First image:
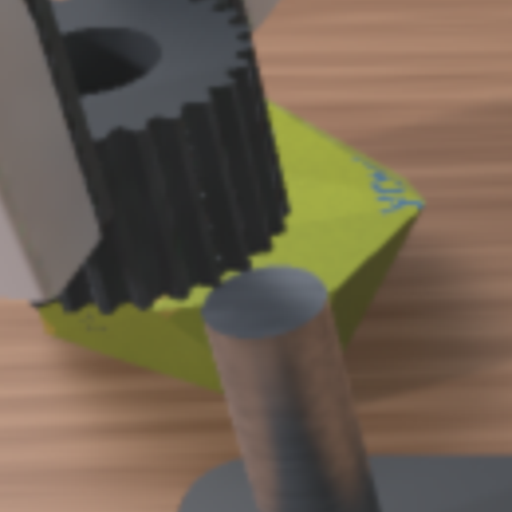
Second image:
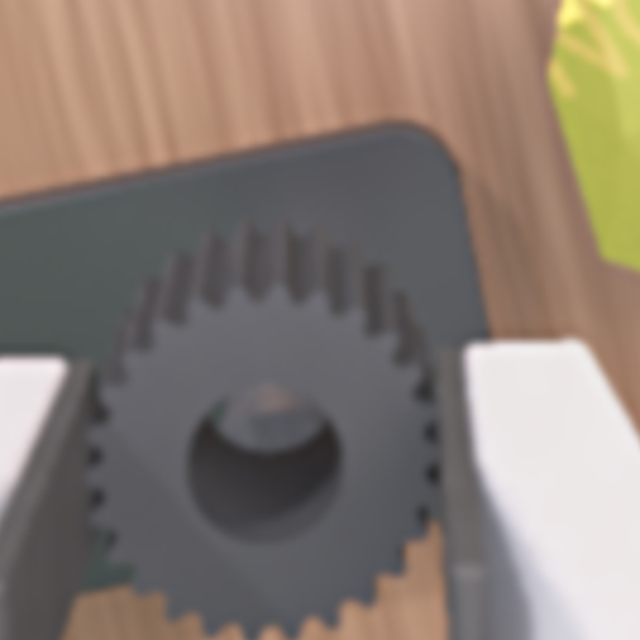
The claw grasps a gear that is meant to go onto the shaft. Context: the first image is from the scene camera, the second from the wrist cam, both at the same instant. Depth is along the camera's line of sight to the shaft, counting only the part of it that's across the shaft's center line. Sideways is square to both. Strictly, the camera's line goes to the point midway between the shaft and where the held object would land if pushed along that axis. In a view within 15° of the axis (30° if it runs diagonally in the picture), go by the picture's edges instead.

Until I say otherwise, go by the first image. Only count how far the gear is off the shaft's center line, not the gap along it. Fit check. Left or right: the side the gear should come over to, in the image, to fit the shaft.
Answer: Right
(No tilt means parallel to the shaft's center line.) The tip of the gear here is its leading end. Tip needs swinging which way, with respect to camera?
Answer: Away from the camera.
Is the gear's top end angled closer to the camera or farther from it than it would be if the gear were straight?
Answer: It's angled farther from the camera.
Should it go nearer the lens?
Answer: Yes
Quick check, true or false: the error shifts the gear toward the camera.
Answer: False
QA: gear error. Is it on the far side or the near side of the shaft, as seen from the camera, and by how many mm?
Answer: Far side, 5.6 mm
